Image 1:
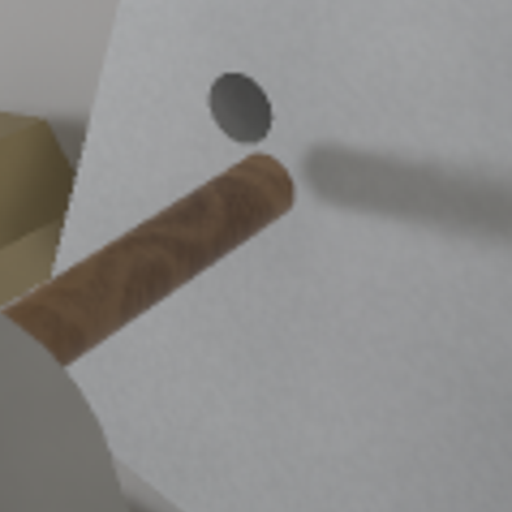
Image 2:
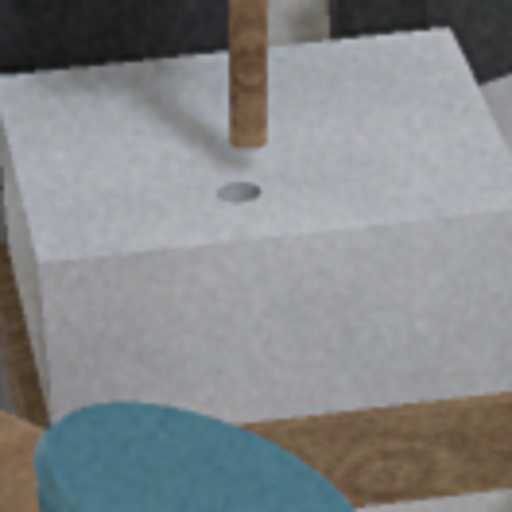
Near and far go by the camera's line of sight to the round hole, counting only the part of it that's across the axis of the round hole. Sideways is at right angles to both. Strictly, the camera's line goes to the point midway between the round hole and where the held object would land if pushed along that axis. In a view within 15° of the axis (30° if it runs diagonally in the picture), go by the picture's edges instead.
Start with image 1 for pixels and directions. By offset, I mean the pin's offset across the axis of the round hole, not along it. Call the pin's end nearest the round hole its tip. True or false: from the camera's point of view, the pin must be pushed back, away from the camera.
True
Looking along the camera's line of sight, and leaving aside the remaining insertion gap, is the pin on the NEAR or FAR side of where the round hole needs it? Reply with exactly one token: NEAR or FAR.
NEAR
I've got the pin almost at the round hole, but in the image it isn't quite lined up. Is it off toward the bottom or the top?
bottom
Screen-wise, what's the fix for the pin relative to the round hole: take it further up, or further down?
Take it further up on the screen.
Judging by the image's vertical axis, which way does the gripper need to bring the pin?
Up
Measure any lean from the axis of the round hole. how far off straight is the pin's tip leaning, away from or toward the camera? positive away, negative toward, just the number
-3.0°
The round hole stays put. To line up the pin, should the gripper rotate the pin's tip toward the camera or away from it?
Rotate the tip 3.0° away from the camera.
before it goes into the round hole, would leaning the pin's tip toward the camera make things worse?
yes
